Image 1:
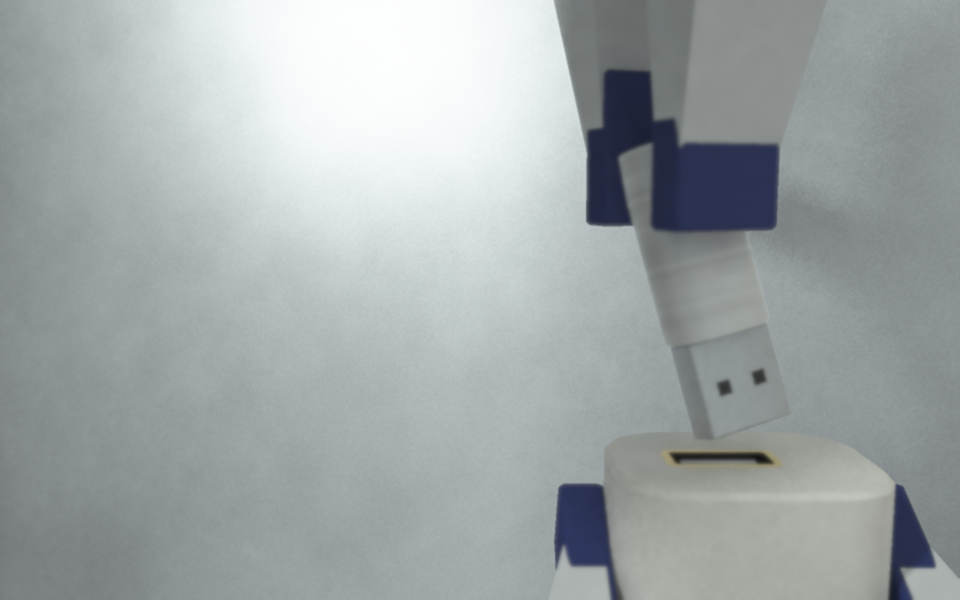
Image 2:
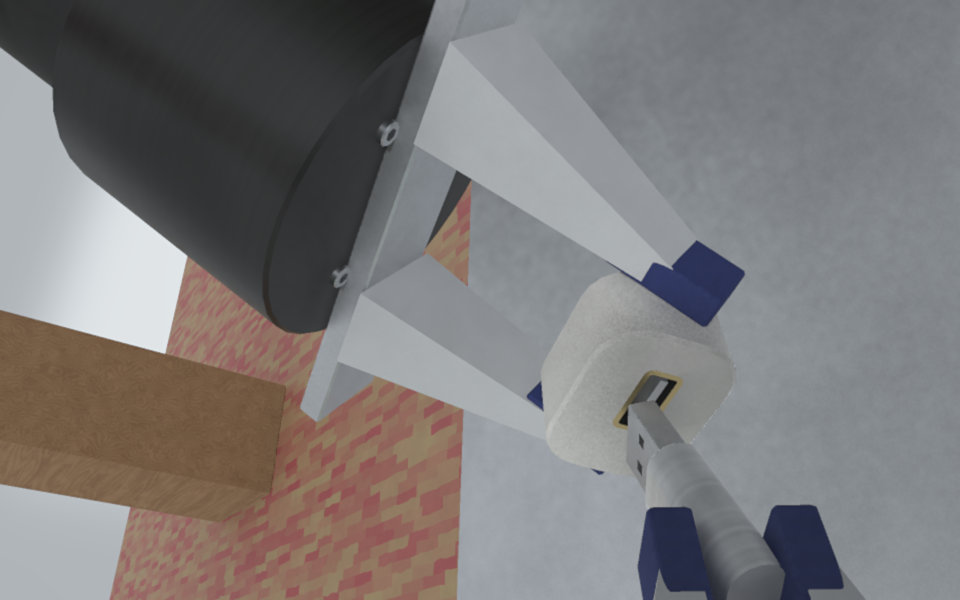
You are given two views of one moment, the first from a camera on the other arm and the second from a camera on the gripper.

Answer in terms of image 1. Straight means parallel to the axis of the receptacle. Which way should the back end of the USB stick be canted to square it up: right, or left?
It should be canted right.
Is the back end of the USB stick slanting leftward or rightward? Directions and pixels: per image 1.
It slants leftward.
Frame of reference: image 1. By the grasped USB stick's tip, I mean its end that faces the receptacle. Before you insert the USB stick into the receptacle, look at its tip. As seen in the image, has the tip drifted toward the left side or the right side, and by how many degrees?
The right side, 16 degrees
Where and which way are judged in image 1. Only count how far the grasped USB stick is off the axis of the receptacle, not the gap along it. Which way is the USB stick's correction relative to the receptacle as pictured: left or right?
Left
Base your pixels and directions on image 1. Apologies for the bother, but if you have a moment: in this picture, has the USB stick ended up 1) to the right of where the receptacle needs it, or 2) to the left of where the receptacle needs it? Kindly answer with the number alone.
1
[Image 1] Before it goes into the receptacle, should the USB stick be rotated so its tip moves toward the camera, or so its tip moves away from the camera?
It should be rotated so its tip moves away from the camera.
